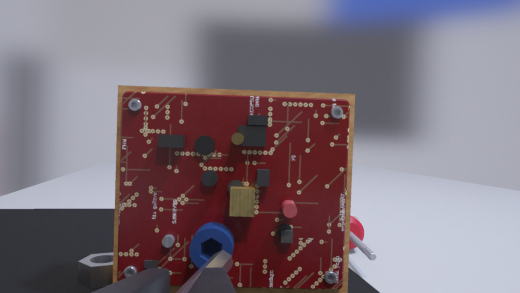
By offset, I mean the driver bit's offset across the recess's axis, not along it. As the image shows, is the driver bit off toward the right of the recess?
Yes
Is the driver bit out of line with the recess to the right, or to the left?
right
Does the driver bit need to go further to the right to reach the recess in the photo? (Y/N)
N
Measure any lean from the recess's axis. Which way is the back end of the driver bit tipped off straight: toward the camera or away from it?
The back end is tipped away from the camera.
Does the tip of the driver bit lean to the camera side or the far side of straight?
It leans to the camera side, by 9°.
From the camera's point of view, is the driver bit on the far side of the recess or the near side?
The far side
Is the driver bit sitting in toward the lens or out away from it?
out
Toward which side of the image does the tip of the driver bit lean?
Right
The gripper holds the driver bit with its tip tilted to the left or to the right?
The tip is tilted to the right.
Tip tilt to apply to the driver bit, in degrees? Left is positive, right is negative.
+14°
